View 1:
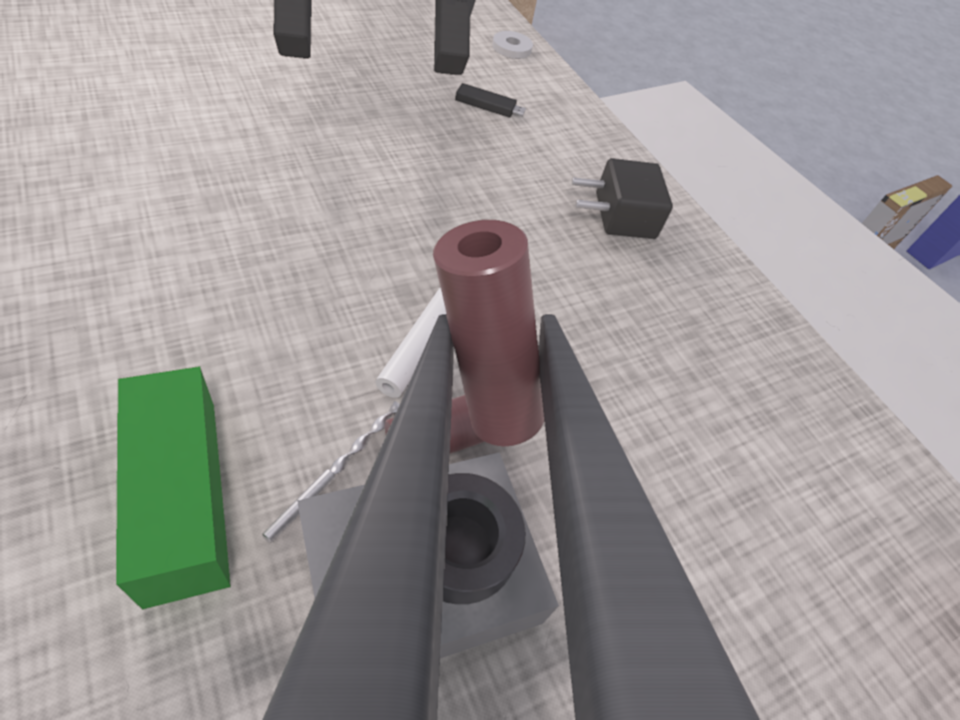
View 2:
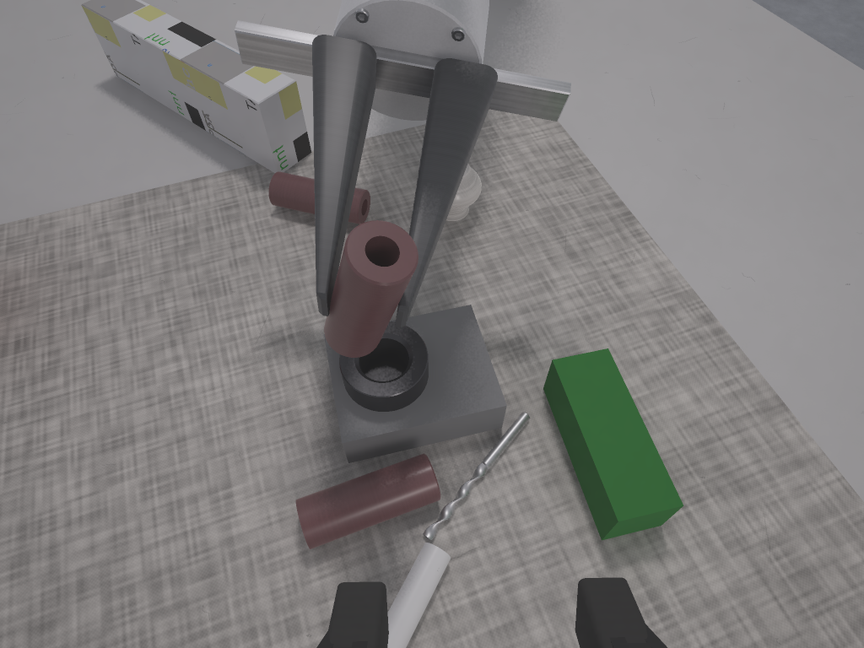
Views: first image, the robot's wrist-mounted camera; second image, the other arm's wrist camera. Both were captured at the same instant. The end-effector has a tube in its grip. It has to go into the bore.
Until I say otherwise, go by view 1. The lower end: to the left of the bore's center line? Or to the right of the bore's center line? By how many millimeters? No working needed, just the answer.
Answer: right, 0.7 mm

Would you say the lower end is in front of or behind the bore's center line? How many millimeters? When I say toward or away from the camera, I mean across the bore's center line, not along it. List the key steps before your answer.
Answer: View 1: lower end at (507, 416), bore at (465, 528)
View 2: lower end at (352, 330), bore at (383, 357)
Let g be the gap along the axis, d the offset away from view 1's camera, and s the offset to the right in view 1
s ≈ 0.7 mm
In view 1 it looks 31.2 mm out along the axis: 0.39 g + 0.92 d = 31.2
In view 2 it looks 10.7 mm out along the axis: 0.53 g - 0.72 d + 0.46 s = 10.7
Solving: g = 41.7 mm, d = 16.3 mm
So: behind, 16.3 mm

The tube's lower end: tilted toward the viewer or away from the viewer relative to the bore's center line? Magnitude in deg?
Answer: toward, 4 degrees

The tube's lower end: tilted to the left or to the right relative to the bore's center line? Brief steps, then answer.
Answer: Lower end at (507, 416)
50 mm back along its center line: (483, 265)
If it were straight, that would be at (553, 290)
The difference has a component of 75.2 px to the left
At about 4.75 px/mm, that's 75.2 / 4.75 = 15.8 mm
Its top leans asin(15.8 / 50) = 18° that way, so its lower end points to the right
So: right
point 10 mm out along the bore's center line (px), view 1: (470, 515)
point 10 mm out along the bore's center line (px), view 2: (381, 344)
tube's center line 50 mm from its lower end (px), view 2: (378, 261)
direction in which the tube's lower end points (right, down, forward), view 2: [-0.26, 0.40, 0.88]
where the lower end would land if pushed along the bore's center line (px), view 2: (364, 387)
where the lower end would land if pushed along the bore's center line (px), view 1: (483, 483)
